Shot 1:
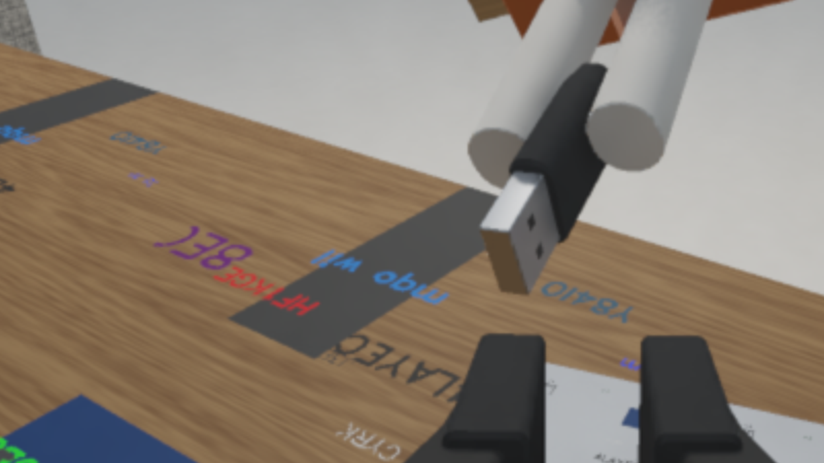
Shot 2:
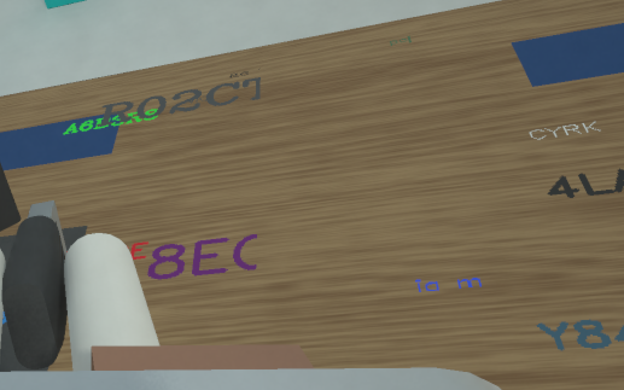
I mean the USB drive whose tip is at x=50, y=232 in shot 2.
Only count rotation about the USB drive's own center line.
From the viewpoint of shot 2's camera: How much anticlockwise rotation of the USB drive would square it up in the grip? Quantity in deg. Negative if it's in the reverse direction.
-13
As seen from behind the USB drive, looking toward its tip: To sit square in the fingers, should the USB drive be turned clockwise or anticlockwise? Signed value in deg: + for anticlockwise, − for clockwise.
-13
